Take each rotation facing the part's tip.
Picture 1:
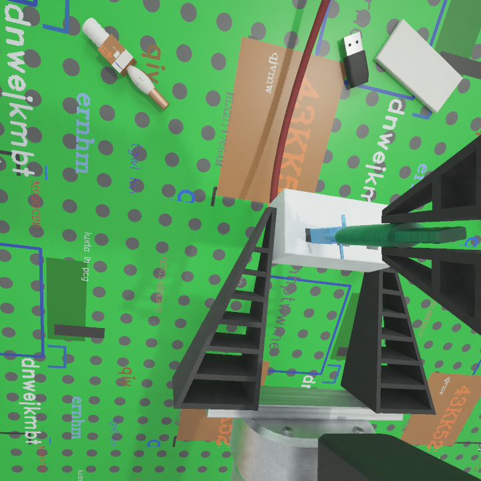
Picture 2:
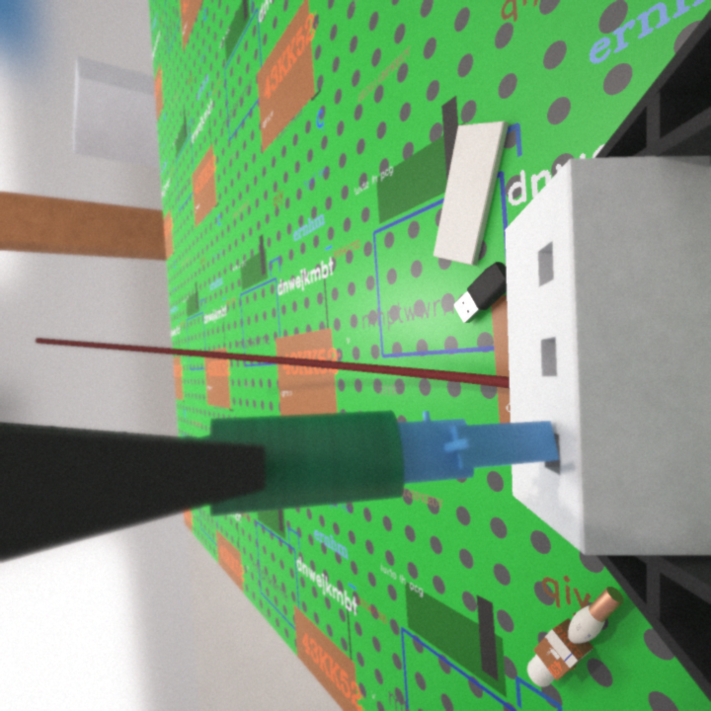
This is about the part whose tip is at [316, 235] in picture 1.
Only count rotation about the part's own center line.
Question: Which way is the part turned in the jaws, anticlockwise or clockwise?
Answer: clockwise

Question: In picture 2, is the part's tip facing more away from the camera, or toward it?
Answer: away
